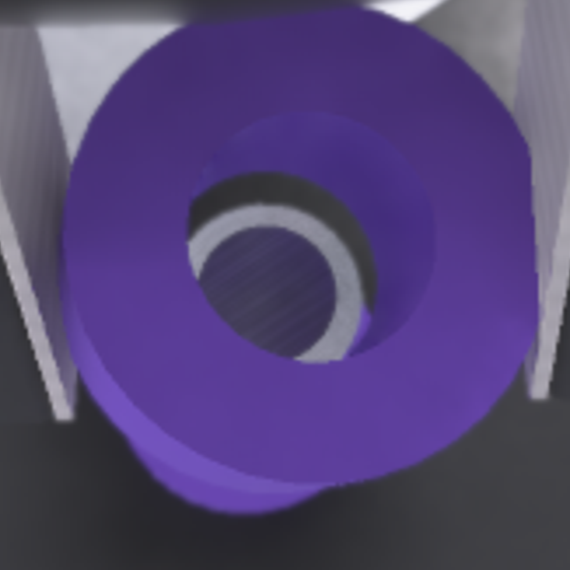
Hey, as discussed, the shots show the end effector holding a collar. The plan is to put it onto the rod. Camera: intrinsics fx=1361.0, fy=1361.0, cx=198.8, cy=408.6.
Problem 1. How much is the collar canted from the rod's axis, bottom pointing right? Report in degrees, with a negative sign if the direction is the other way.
-8.6
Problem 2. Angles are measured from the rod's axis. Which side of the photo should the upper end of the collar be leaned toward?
The left.
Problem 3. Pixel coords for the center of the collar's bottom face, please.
x=270, y=278
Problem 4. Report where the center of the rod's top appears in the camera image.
x=266, y=294
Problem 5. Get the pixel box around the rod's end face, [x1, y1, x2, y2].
[196, 225, 336, 364]
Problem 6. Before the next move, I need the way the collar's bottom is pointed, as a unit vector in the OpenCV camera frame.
[-0.14, 0.10, 0.98]
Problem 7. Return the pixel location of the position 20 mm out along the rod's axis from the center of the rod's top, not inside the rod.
x=282, y=225
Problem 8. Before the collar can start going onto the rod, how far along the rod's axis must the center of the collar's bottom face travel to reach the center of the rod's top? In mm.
Unclear when looking along the axis: roughly 4 to 15 mm. A side view would help.
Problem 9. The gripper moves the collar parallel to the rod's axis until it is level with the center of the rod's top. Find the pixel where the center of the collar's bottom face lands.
x=266, y=296
